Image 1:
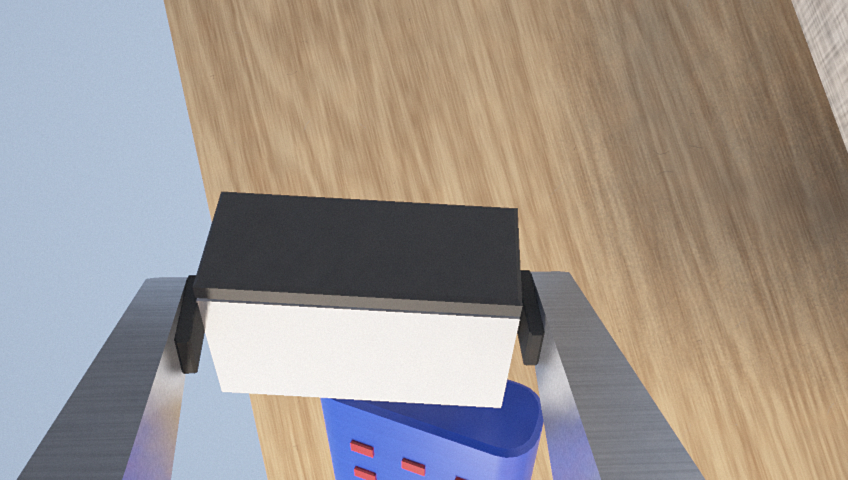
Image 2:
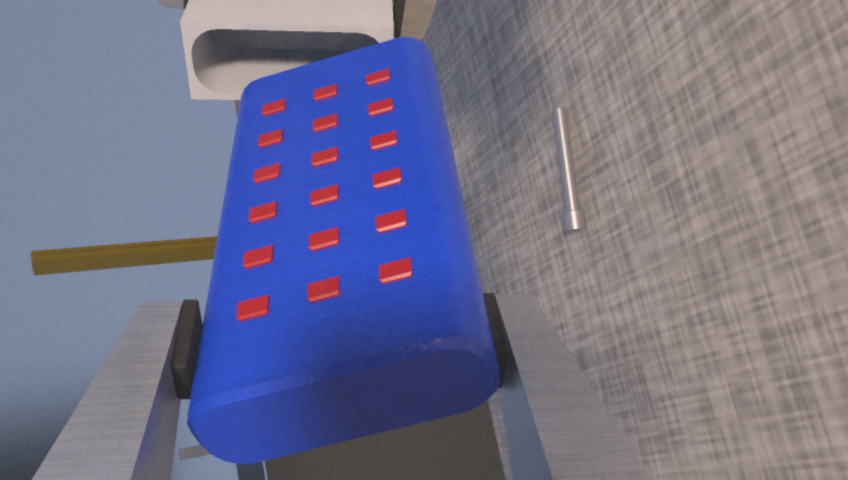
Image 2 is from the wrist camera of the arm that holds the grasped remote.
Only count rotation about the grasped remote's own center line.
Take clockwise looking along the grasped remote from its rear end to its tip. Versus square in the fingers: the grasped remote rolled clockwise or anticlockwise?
anticlockwise
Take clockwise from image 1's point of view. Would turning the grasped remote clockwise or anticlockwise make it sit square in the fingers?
anticlockwise
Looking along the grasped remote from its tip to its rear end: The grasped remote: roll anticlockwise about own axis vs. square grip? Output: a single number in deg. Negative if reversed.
-18
